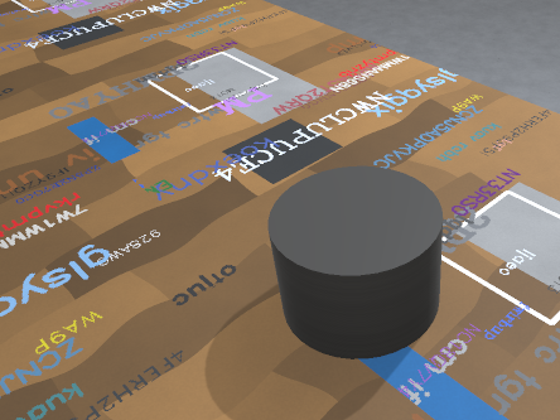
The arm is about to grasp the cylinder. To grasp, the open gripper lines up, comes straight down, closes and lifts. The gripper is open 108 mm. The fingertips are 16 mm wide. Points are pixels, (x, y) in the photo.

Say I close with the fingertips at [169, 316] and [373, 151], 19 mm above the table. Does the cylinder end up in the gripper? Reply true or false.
false
